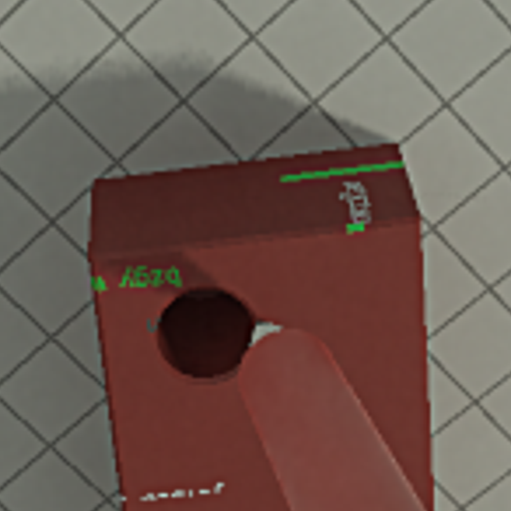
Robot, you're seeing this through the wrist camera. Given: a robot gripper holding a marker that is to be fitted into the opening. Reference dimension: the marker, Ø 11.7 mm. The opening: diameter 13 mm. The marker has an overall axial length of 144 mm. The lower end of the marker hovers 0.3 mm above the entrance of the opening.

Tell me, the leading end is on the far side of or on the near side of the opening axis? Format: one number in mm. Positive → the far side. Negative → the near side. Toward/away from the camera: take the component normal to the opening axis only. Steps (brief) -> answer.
Leading end at (260, 324), opening at (205, 336)
Gap along the axis ≈ 0.3 mm
Pushed straight in, it lands at (259, 323)
Its miss has a component of 7.1 px to the near side
Scale that way ≈ 6.93 px/mm
Offset = 7.1 / 6.93 = 1.0 mm
=> -1.0
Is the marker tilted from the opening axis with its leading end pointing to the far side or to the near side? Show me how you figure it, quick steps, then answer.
Leading end at (260, 324)
50 mm back along its center line: (319, 439)
If it were straight, that would be at (280, 503)
The difference has a component of 57.0 px to the near side
At about 7.98 px/mm, that's 57.0 / 7.98 = 7.1 mm
Its rear end leans asin(7.1 / 50) = 8° that way, so its leading end points to the far side
=> Far side
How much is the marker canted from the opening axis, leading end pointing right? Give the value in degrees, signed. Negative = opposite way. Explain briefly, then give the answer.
Leading end at (260, 324)
50 mm back along its center line: (319, 439)
If it were straight, that would be at (280, 503)
The difference has a component of 43.0 px right
At about 9.12 px/mm, that's 43.0 / 9.12 = 4.7 mm
Its rear end leans asin(4.7 / 50) = 5° that way, so its leading end points left
=> -5
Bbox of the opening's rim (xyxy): [156, 290, 254, 380]
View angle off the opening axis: 24°
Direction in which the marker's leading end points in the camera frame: [0.00, -0.38, 0.93]
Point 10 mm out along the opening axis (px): (206, 367)
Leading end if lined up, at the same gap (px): (205, 336)
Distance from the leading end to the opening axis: 7.4 mm
